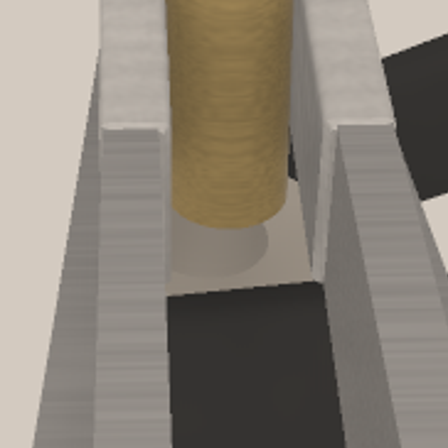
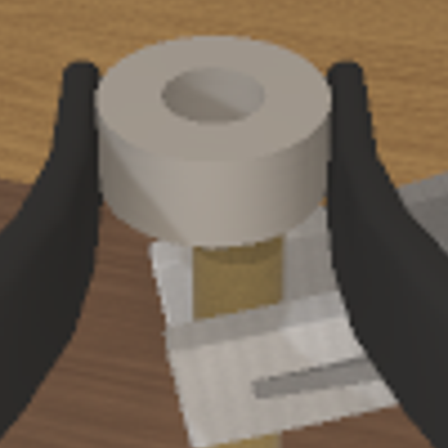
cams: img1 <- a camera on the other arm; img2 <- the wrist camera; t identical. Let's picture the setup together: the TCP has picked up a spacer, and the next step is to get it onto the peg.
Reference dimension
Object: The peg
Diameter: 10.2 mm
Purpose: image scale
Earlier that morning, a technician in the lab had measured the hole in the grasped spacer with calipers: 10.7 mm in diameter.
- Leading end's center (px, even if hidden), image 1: [206, 237]
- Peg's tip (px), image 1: [226, 190]
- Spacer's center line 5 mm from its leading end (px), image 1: [206, 282]
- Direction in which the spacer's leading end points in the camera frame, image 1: [-0.01, -0.91, -0.42]
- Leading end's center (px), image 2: [213, 179]
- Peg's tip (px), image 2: [238, 235]
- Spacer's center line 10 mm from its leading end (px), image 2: [213, 102]
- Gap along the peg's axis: 7.0 mm
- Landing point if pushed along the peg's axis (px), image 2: [214, 229]
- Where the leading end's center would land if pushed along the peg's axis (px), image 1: [207, 172]

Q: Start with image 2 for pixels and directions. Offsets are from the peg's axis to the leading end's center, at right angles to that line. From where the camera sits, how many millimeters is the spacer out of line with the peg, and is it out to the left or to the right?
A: 2.6 mm, to the left

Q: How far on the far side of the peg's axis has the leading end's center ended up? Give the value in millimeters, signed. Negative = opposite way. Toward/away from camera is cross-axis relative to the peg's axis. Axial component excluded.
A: +1.1

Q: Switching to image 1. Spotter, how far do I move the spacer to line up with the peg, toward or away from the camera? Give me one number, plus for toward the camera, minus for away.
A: +2.3 mm
